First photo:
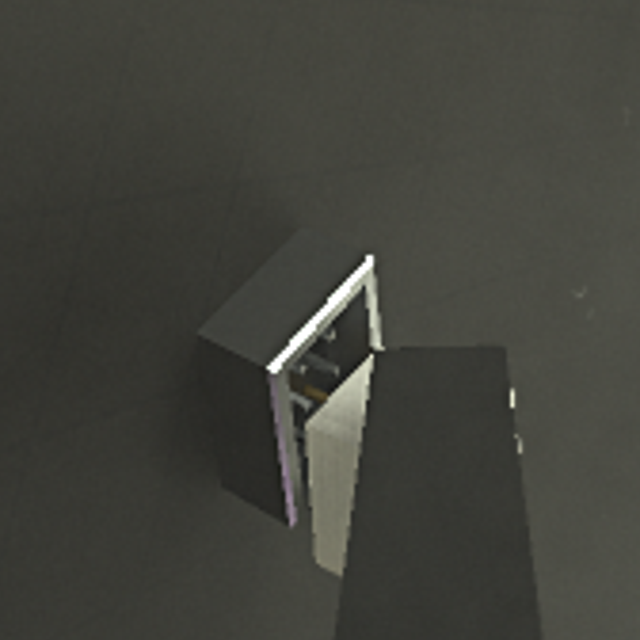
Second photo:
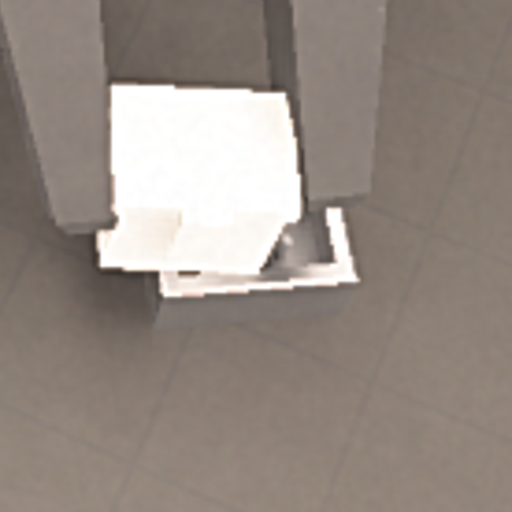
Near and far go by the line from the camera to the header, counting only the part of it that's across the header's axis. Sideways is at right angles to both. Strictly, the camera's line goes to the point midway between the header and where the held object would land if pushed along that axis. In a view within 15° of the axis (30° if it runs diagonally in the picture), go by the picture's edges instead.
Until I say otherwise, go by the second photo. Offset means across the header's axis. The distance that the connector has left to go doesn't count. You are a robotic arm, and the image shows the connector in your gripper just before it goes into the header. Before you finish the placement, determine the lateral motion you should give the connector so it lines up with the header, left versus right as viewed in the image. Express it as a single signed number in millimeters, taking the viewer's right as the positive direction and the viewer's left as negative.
+6.1 mm

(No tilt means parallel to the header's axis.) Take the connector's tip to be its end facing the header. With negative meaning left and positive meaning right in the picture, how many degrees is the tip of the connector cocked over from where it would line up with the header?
-3°

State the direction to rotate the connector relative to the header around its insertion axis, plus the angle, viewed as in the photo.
counterclockwise, 7°

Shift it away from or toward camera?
Away

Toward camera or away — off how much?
2.8 mm toward the camera.

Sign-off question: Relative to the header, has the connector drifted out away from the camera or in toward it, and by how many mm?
In toward the camera, 2.8 mm

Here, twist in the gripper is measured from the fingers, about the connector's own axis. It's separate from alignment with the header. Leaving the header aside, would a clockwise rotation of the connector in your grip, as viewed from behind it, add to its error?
Yes

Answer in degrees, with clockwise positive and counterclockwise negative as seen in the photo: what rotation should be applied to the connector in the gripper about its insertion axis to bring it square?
-7°
